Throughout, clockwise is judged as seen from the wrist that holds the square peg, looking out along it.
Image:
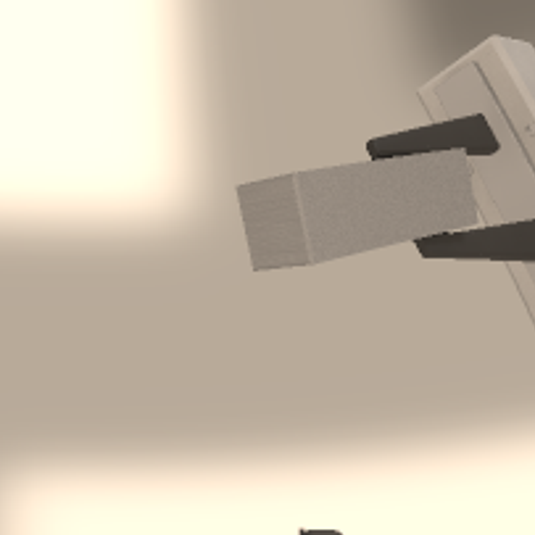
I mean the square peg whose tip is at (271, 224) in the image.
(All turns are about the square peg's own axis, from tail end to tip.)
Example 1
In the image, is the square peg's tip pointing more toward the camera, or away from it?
toward

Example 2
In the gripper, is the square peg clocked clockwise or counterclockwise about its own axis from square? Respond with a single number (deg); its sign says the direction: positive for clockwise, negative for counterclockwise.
-21

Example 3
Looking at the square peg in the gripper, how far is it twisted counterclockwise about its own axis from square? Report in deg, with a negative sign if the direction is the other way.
21
